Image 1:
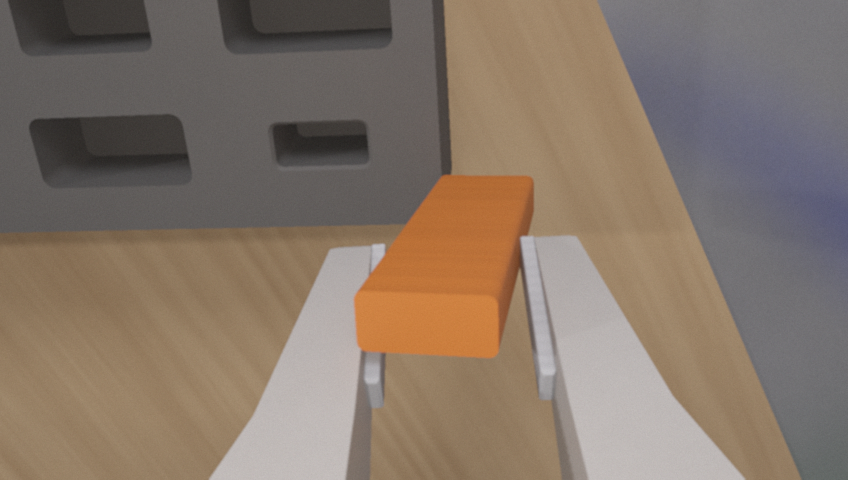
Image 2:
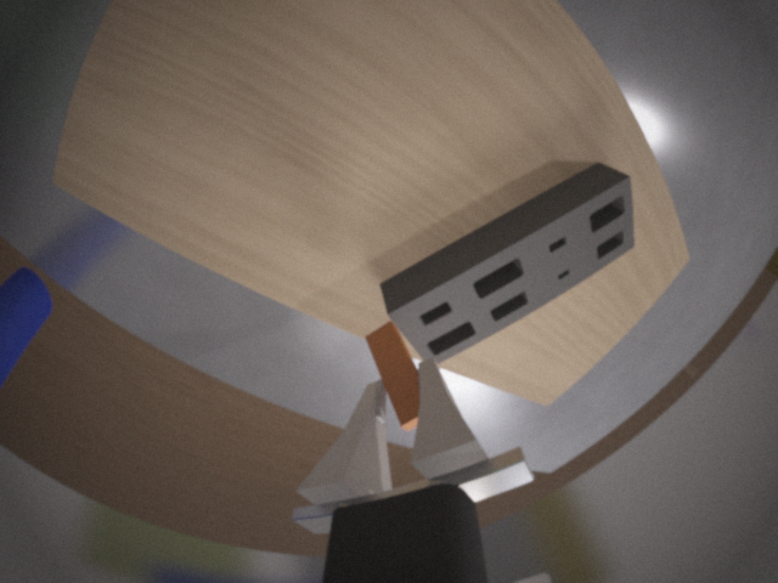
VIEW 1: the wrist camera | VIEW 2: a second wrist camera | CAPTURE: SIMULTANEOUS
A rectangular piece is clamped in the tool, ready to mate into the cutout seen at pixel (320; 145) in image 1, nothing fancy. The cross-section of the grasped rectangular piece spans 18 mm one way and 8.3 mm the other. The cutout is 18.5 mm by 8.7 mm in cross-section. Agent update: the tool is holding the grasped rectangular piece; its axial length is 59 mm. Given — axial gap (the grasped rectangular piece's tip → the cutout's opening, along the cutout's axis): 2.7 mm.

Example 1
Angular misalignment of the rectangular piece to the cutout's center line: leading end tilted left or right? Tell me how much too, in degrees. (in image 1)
right, 8°

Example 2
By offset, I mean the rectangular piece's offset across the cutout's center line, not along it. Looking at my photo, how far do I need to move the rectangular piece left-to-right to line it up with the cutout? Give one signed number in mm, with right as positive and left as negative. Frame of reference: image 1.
-33.4 mm

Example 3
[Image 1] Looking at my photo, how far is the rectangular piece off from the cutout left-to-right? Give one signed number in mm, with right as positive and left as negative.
+33.4 mm

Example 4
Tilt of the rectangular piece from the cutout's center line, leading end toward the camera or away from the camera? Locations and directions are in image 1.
away

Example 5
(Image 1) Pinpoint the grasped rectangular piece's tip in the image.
[486, 196]

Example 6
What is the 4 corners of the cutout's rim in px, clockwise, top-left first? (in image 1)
[270, 125], [365, 122], [369, 165], [276, 168]

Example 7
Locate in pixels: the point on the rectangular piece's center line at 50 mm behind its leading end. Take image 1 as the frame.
[439, 295]

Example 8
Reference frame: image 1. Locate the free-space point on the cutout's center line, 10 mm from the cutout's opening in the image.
[309, 163]

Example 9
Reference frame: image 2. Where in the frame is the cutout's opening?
[435, 314]

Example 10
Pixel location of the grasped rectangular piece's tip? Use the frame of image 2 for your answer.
[380, 332]

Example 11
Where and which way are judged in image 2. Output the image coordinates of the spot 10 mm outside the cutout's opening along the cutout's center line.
[440, 325]

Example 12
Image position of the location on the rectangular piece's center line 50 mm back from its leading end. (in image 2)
[413, 403]

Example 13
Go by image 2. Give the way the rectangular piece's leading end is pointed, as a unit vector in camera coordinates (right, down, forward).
[-0.34, -0.58, 0.74]

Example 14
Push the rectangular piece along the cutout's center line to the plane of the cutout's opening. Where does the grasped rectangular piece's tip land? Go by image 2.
[380, 329]

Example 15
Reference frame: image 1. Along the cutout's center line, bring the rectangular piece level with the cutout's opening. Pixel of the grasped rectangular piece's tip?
[486, 190]

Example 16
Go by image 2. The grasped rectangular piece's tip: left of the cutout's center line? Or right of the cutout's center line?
left

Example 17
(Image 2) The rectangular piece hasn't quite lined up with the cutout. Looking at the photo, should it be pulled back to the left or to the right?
It should be pulled back to the right.

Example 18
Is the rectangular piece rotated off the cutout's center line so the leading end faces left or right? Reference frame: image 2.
left
